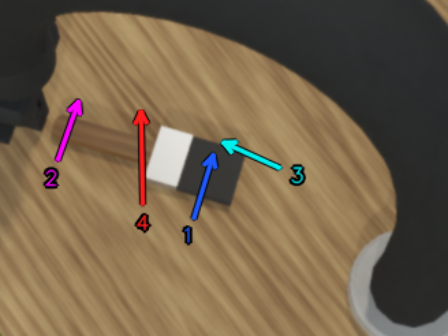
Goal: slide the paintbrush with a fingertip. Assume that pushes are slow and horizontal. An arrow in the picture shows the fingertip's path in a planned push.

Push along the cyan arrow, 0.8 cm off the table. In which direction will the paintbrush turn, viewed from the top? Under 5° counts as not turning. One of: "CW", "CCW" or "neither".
CCW
